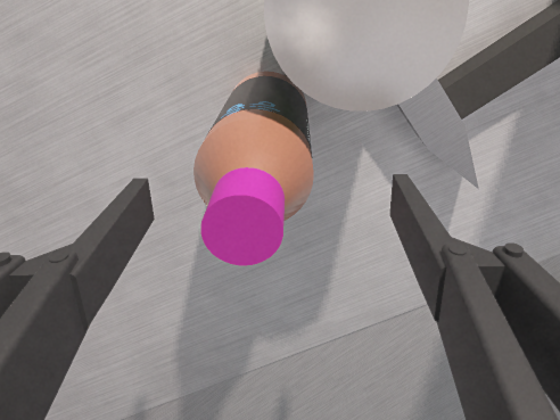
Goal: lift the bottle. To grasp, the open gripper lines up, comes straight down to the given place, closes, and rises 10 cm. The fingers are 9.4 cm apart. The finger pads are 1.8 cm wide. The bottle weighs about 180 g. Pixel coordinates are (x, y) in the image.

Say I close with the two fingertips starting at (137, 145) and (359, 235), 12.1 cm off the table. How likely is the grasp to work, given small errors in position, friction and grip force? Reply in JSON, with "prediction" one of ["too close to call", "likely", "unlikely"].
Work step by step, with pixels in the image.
Way in: clear.
The fingers overlap it by 2.4 cm from their tips.
Width at the pads: 2.8 cm
Once gripped, the pads press on it about 15° from head-on.
Weight: about 180 g
Center of mass: (260, 143), 0.3 cm horizontally from the middle of where it's gripped
The pads can hold that.
Answer: {"prediction": "likely"}
